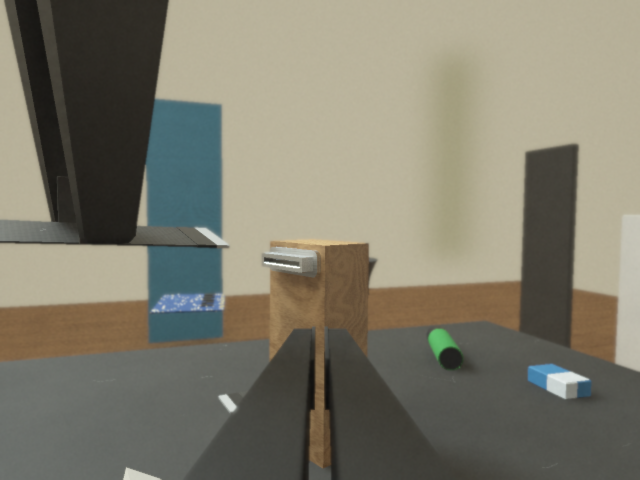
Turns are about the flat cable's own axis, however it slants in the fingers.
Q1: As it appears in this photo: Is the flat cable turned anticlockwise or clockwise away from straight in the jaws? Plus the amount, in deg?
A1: Clockwise, 16.8°
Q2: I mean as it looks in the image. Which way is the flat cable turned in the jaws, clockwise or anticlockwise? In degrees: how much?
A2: Clockwise, 16.8°
